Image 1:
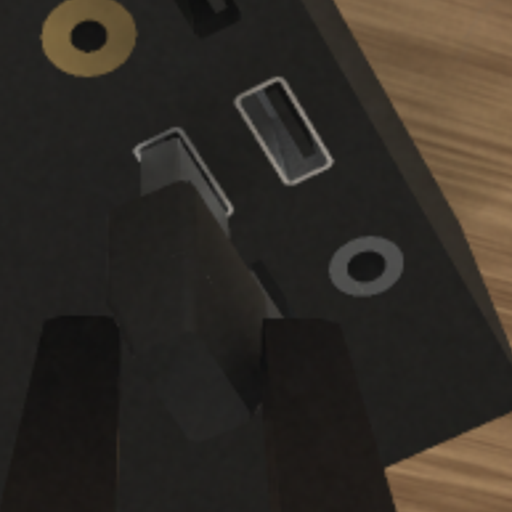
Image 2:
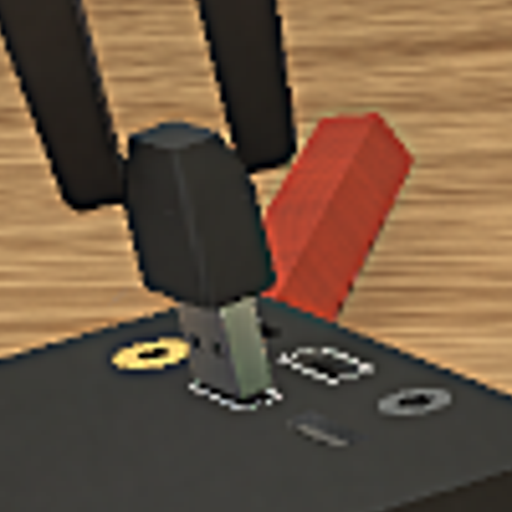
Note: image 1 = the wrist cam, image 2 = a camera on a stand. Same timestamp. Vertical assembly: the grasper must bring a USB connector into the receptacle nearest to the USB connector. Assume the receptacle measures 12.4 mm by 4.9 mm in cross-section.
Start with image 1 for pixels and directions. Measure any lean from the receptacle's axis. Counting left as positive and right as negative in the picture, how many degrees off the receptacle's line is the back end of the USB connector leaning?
5°
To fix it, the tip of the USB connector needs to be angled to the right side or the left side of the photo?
It needs to be angled to the left side.
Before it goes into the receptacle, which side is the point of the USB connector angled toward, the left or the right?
It's angled toward the right.
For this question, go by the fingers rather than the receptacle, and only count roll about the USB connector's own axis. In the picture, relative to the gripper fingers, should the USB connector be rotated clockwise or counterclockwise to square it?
It should be rotated clockwise.
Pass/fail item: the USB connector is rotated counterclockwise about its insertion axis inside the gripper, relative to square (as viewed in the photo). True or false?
True
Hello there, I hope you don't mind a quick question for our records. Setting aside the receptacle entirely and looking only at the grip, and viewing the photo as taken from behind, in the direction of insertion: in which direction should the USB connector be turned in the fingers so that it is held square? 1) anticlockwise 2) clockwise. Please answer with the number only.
2
